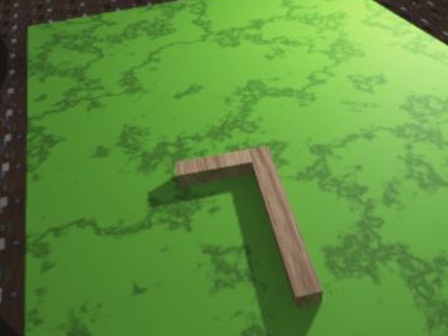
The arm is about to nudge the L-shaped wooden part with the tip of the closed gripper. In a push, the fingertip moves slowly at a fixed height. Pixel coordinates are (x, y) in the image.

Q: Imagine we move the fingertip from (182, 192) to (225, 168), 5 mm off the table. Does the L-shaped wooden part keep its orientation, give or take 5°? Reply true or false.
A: false

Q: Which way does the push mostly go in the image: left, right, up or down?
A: right
